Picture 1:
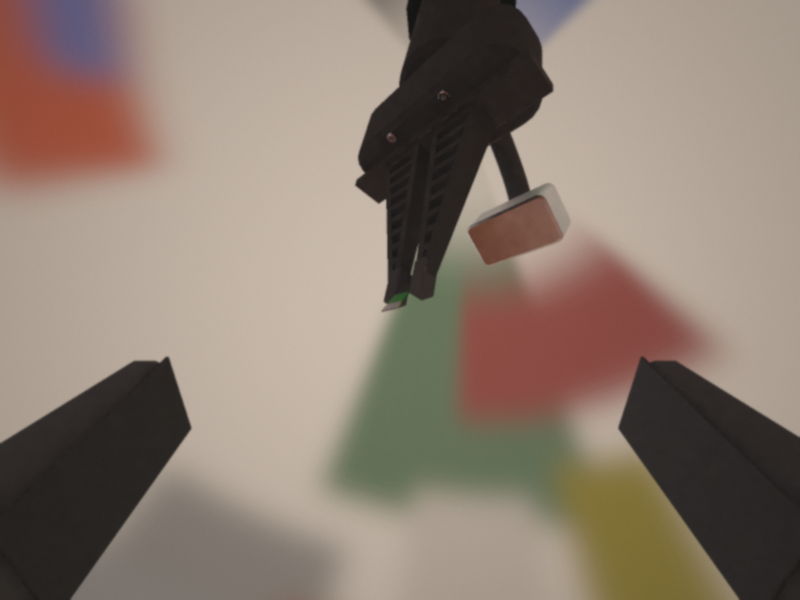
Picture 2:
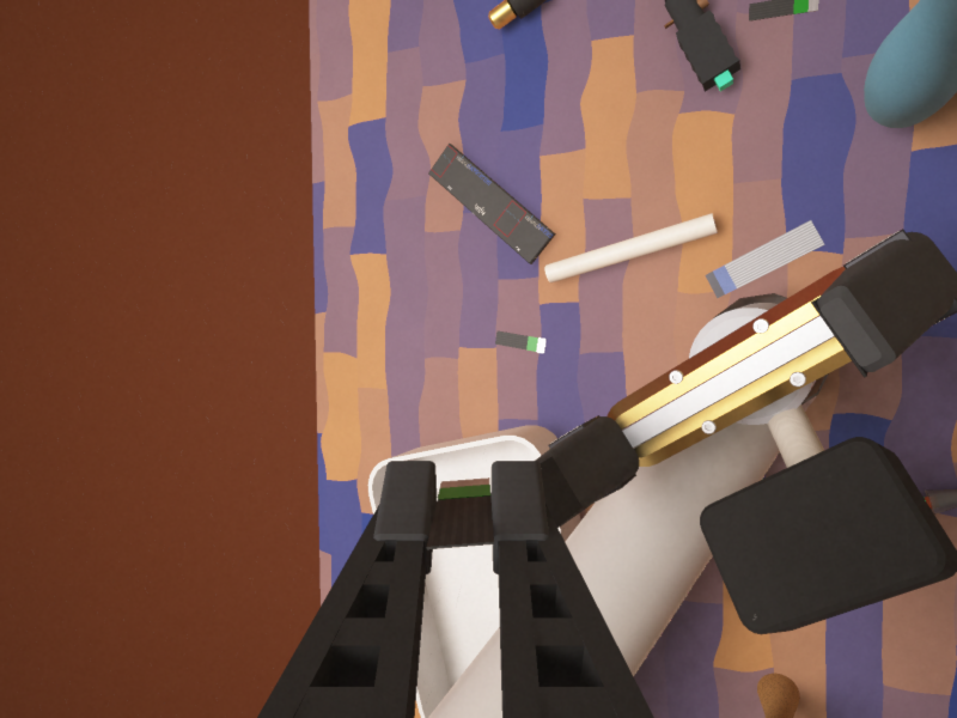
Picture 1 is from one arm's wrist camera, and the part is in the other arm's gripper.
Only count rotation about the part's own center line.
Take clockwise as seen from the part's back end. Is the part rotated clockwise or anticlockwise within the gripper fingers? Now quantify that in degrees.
5 degrees anticlockwise
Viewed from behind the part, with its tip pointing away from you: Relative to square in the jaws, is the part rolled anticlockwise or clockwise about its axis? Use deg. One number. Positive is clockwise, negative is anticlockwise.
-5
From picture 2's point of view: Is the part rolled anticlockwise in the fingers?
yes
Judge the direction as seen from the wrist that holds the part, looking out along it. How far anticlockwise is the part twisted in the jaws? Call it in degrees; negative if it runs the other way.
5
